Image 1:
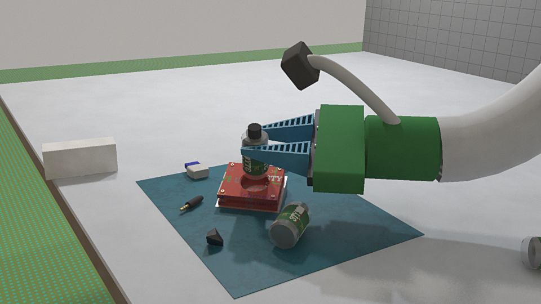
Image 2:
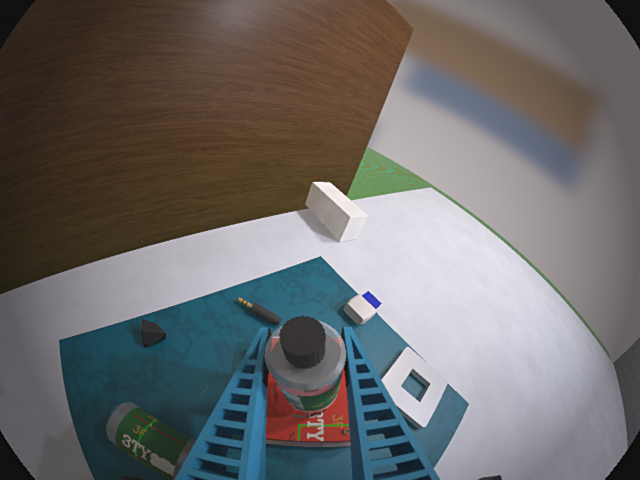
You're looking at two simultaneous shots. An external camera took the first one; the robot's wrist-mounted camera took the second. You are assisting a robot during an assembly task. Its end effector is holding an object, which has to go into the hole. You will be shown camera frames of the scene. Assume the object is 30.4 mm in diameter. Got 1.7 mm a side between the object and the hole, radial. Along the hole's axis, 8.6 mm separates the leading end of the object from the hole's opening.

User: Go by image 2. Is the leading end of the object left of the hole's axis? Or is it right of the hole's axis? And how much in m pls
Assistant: 0.0058 m right
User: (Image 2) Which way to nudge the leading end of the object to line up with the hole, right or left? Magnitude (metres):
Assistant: 0.0058 m left
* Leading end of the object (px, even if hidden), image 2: (310, 388)
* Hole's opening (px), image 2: (301, 391)
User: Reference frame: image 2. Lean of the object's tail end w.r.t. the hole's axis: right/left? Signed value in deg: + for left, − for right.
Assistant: 1
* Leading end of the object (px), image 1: (255, 172)
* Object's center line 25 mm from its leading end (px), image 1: (255, 155)
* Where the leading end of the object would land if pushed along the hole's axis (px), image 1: (256, 178)
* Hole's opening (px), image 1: (254, 181)
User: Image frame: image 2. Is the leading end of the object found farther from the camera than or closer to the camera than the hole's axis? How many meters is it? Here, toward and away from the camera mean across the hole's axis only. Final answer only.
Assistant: 0.0013 m closer
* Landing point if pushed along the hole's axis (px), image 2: (311, 392)
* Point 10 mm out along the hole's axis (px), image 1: (254, 174)
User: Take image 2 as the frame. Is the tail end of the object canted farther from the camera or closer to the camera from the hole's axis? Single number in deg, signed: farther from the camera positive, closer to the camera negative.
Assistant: -1
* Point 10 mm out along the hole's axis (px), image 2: (300, 386)
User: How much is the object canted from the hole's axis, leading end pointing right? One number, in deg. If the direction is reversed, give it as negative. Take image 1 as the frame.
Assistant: -1
